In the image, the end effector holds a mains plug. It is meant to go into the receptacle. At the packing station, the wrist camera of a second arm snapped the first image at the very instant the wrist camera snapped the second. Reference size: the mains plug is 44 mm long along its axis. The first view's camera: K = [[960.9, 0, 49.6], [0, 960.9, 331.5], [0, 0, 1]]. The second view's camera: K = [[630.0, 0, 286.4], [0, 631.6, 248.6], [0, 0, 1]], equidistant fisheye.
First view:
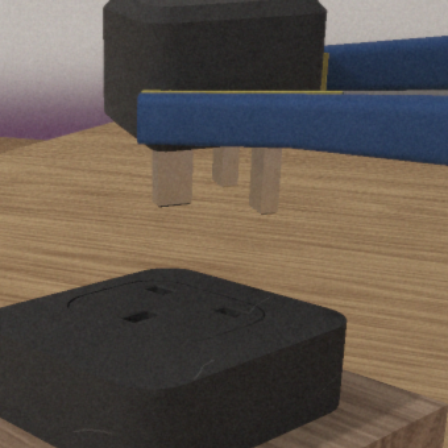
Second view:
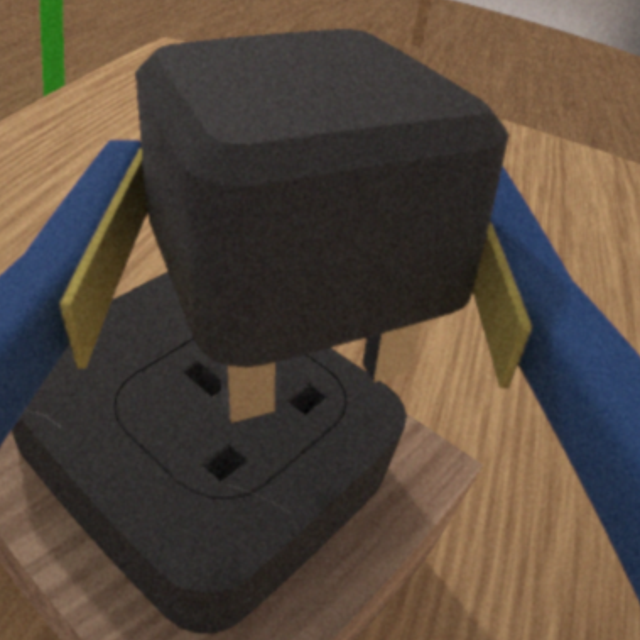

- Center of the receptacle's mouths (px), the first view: (164, 308)
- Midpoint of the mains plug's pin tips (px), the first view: (203, 200)
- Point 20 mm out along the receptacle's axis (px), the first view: (166, 221)
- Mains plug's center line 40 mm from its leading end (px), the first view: (209, 15)
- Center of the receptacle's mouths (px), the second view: (232, 399)
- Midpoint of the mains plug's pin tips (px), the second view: (295, 346)
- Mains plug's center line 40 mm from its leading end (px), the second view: (306, 102)
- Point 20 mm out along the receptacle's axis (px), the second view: (239, 322)
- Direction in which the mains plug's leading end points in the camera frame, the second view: [-0.03, 0.82, 0.58]
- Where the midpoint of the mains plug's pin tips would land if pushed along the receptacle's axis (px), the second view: (279, 436)
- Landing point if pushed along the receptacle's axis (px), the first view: (199, 297)
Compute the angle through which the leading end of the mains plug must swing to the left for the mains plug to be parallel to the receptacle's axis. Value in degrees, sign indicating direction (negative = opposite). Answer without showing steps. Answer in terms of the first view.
0.4
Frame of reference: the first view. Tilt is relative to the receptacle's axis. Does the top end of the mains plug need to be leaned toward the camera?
No
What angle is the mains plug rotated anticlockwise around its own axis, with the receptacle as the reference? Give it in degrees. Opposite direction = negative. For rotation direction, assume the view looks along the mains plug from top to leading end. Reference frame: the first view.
-26.6
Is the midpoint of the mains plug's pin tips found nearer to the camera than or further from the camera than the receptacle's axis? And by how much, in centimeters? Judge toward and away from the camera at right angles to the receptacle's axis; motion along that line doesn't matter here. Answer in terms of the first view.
Further, 0.9 cm
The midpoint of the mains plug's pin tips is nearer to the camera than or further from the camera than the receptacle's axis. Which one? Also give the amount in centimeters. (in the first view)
Further, 0.9 cm
